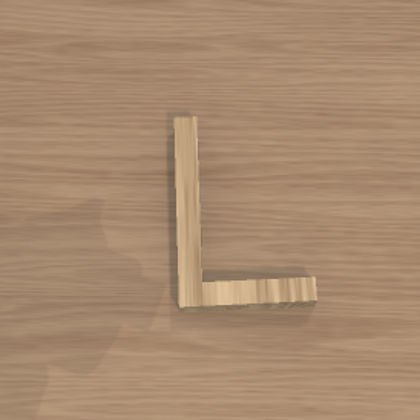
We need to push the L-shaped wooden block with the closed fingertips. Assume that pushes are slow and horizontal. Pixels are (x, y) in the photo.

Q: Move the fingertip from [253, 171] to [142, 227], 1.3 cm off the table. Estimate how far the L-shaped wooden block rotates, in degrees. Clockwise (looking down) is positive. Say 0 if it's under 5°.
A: -37
